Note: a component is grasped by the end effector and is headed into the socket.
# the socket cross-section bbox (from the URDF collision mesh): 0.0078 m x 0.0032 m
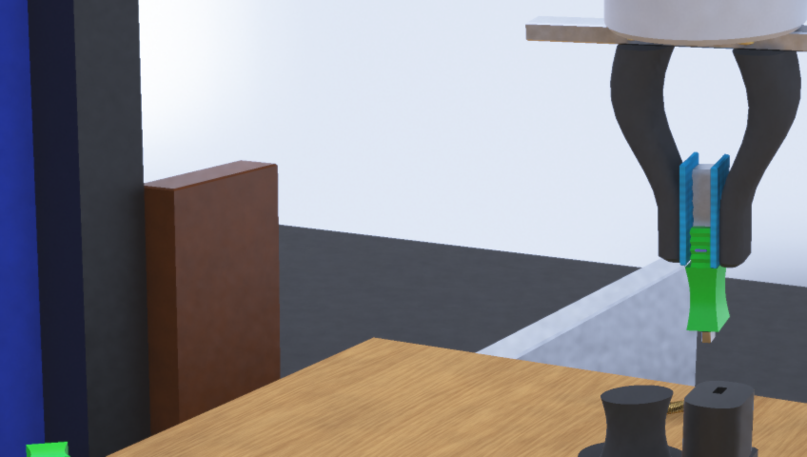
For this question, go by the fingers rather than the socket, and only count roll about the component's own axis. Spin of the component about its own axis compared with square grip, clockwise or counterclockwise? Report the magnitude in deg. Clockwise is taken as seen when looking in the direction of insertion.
3 degrees counterclockwise
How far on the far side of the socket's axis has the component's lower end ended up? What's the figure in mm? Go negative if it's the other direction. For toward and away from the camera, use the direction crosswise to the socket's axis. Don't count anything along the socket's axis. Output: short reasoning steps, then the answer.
Bottom at (708, 339), socket at (719, 390)
Gap along the axis ≈ 15.4 mm
Pushed straight in, it lands at (706, 385)
Its miss has a component of 4.4 px farther from the camera
Scale that way ≈ 0.87 px/mm
Offset = 4.4 / 0.87 = 5.1 mm
Final answer: 5.1
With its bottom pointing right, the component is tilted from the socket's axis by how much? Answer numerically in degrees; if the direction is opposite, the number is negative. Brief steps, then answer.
Bottom at (708, 339)
50 mm back along its center line: (705, 189)
If it were straight, that would be at (714, 188)
The difference has a component of 9.1 px left
At about 3.17 px/mm, that's 9.1 / 3.17 = 2.9 mm
Its rear end leans asin(2.9 / 50) = 3° that way, so its bottom points right
Final answer: 3
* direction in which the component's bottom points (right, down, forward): [0.06, 0.98, 0.21]
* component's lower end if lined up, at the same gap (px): (721, 344)
